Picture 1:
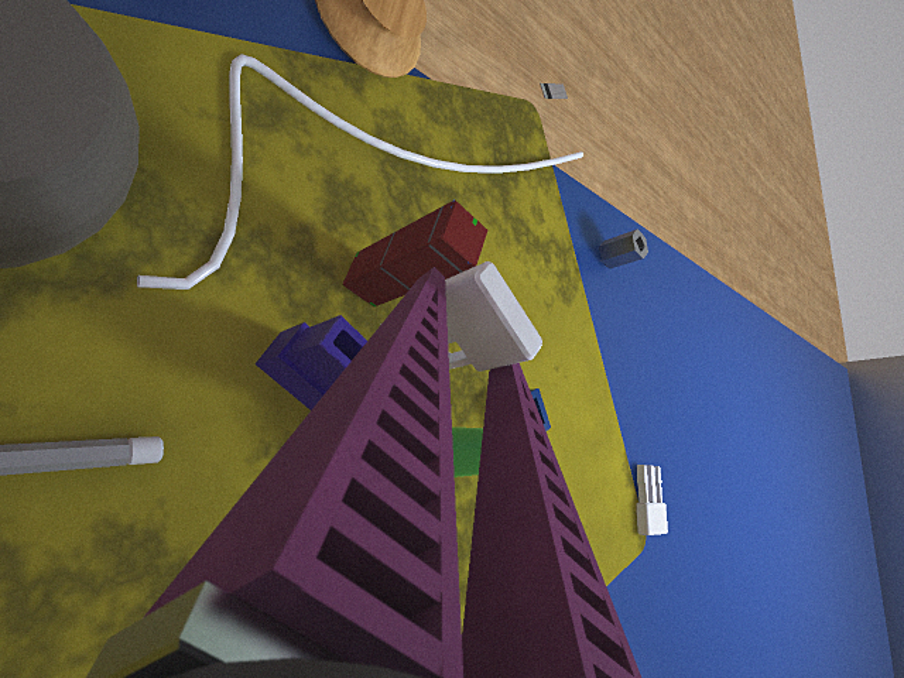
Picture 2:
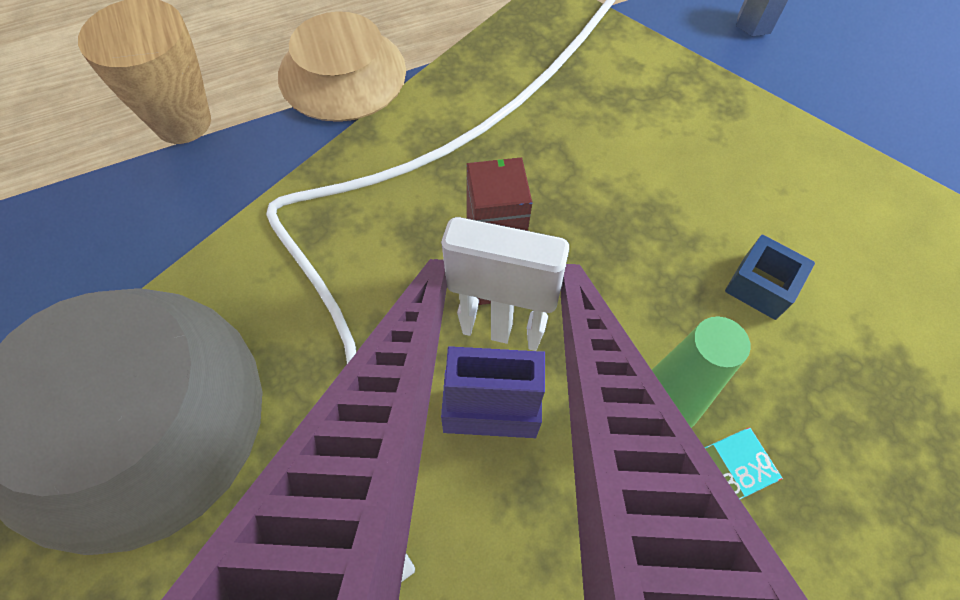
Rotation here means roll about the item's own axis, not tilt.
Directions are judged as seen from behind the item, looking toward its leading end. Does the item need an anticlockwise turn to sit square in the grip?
Yes
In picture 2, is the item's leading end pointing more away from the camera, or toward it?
Away
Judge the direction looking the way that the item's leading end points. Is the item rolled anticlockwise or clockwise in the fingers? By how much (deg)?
Clockwise, 12°
